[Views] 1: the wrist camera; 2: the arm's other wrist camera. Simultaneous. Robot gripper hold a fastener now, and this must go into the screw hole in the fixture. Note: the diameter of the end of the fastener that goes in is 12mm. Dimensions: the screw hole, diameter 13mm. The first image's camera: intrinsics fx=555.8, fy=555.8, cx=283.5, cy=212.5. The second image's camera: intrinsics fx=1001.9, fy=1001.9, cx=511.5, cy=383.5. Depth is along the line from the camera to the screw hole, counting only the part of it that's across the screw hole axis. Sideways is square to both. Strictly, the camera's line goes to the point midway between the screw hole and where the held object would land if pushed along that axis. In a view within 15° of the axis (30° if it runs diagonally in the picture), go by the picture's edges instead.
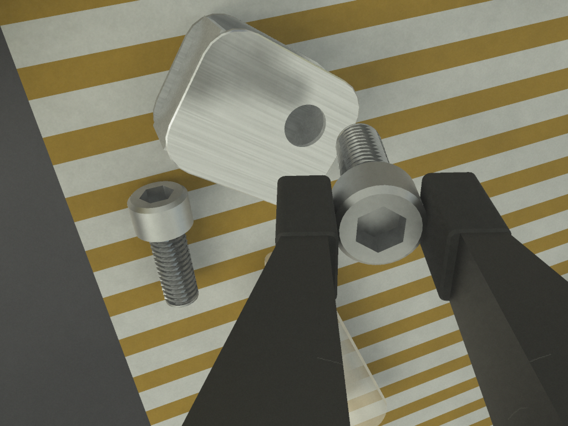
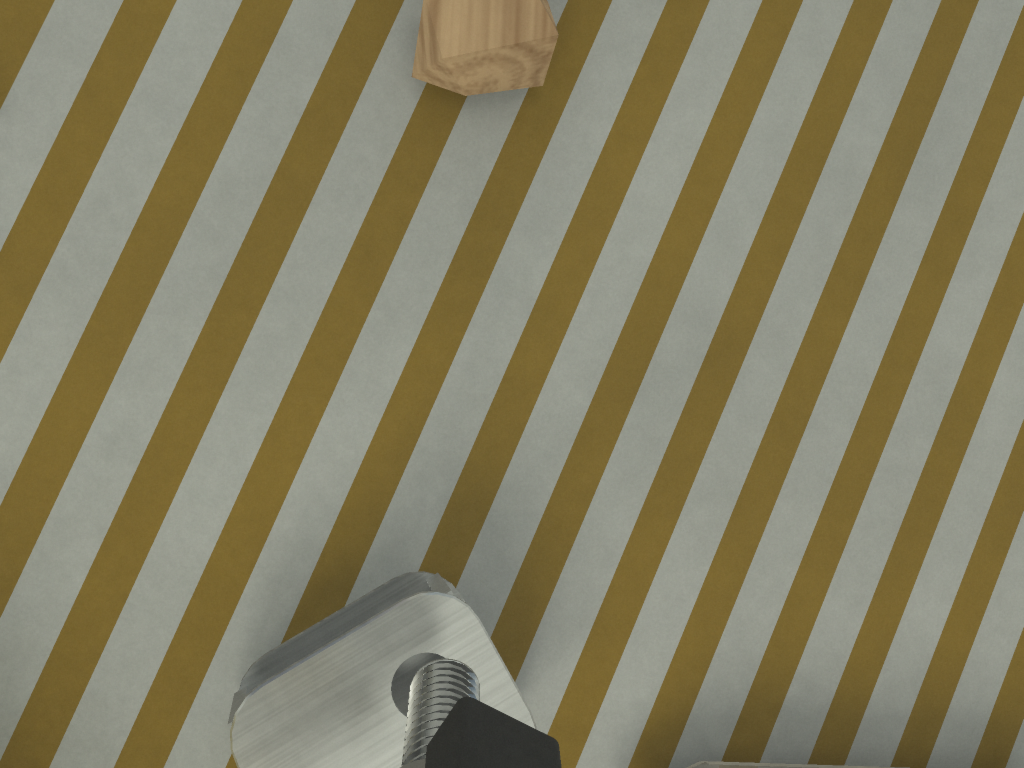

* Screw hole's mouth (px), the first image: [305, 126]
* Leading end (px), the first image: [358, 143]
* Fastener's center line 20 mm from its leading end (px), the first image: [367, 179]
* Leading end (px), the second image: [445, 687]
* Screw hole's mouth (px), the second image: [425, 686]
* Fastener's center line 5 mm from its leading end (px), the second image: [444, 705]
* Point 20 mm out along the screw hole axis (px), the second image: [439, 721]
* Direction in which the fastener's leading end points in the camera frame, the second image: [-0.03, -0.30, 0.95]
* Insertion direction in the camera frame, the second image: [-0.21, 0.01, 0.98]
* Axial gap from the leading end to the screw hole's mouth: 2.2 cm
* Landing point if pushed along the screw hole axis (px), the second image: [429, 653]
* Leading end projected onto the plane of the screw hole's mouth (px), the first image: [324, 115]

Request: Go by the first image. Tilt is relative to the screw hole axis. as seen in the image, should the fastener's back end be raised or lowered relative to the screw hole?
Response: it should be raised.

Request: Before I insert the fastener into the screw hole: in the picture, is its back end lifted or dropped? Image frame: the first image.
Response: Dropped

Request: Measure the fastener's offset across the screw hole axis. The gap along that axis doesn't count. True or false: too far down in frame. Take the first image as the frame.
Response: False

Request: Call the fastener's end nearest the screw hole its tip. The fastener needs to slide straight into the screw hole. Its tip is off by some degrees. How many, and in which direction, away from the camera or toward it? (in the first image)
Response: 15 degrees, away from the camera.

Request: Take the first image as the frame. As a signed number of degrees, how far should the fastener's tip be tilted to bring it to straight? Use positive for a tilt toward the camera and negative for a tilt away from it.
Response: +15°

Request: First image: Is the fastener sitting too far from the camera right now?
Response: Yes

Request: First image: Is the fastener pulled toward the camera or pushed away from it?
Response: pushed
